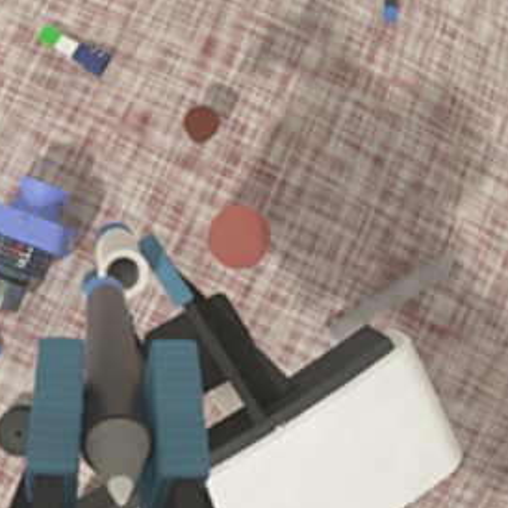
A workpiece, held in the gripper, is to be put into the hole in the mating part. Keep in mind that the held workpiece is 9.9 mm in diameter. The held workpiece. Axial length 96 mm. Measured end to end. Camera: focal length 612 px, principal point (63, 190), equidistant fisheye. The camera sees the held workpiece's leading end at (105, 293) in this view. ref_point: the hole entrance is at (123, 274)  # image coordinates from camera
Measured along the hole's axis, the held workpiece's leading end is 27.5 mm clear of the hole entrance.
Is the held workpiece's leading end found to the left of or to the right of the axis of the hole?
Left
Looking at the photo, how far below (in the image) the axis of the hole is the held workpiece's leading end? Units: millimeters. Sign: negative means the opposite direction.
-0.7
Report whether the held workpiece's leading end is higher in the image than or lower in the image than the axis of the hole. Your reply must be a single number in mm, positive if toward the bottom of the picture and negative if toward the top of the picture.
-0.7
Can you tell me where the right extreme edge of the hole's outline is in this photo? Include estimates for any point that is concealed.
(140, 274)
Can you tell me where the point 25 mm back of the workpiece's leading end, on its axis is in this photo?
(107, 321)
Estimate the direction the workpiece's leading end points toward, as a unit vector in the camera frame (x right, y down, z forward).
[0.05, -0.08, 1.00]
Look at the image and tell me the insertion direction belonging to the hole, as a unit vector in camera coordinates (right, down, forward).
[0.05, -0.08, 1.00]
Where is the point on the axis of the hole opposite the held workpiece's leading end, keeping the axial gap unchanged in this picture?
(129, 296)
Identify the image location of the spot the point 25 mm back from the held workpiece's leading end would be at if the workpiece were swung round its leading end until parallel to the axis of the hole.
(108, 321)
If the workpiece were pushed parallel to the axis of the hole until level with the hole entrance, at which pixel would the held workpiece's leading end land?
(103, 271)
